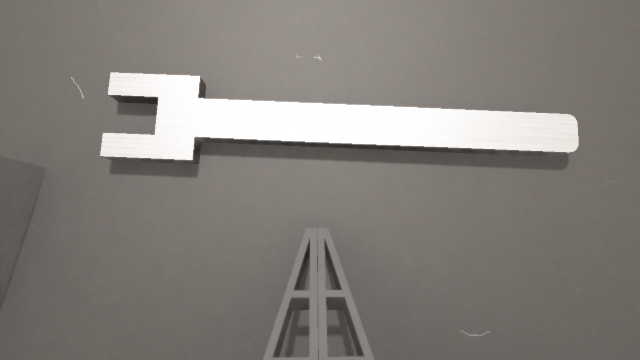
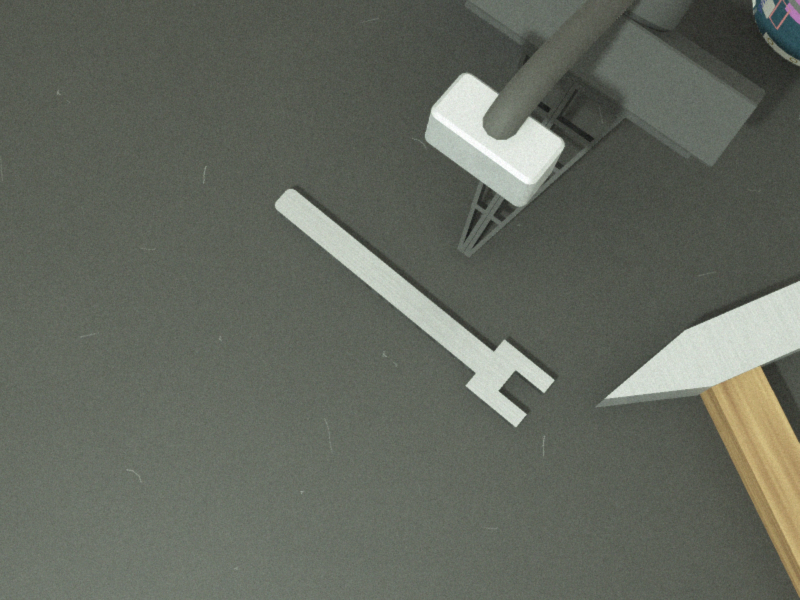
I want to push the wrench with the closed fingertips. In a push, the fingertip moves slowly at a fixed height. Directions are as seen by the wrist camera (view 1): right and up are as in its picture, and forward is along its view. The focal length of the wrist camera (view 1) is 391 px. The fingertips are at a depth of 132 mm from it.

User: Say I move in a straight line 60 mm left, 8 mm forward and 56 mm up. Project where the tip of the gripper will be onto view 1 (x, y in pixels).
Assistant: (149, 73)

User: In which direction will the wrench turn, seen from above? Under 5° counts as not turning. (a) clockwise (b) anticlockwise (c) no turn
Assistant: a
